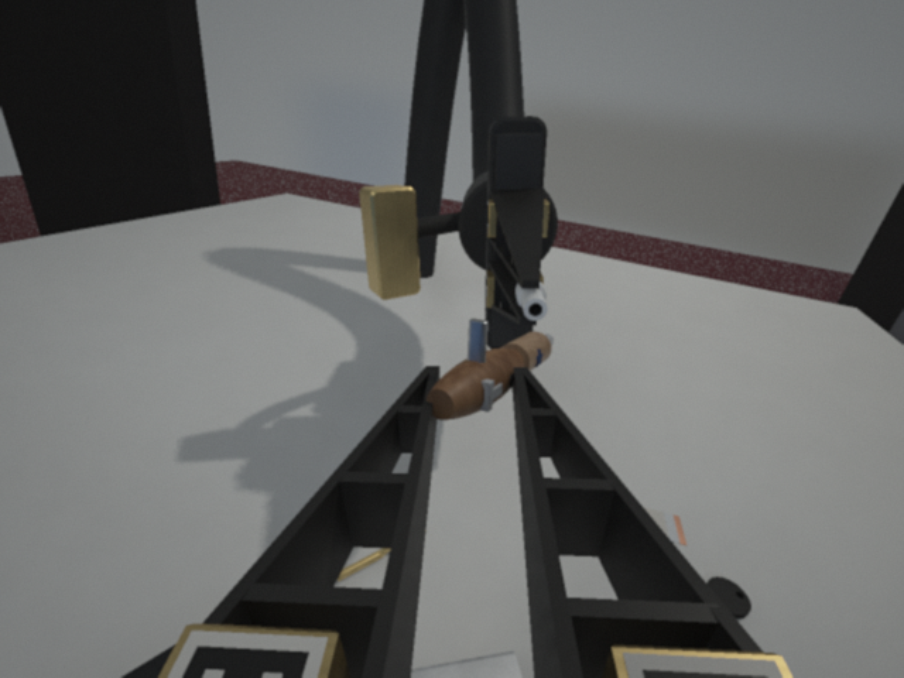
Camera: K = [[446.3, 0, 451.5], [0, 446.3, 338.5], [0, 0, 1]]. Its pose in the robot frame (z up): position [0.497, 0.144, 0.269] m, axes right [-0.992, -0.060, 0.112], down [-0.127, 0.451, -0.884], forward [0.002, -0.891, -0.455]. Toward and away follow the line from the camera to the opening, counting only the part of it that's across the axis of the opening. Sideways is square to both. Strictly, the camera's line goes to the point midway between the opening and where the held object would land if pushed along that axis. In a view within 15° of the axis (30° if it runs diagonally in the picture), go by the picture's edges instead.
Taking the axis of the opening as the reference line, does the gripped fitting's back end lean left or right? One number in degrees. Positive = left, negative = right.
22
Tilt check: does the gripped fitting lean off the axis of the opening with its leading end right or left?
right
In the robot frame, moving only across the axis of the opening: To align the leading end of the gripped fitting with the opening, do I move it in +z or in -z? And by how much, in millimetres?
4 mm +z
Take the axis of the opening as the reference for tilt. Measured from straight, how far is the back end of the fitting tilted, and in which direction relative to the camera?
21°, toward the camera
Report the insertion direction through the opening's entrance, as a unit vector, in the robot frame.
[0.00, -1.00, -0.03]
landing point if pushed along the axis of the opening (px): (541, 319)
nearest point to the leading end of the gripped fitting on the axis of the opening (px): (541, 329)
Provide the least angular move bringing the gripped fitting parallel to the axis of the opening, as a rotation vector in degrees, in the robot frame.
[-7, -1, 29]
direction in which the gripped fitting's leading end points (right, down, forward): [0.51, -0.20, 0.84]
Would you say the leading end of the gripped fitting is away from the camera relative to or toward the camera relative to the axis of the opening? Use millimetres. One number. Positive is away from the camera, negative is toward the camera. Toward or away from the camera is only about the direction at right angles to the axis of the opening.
5
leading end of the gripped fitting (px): (547, 340)
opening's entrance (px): (535, 309)
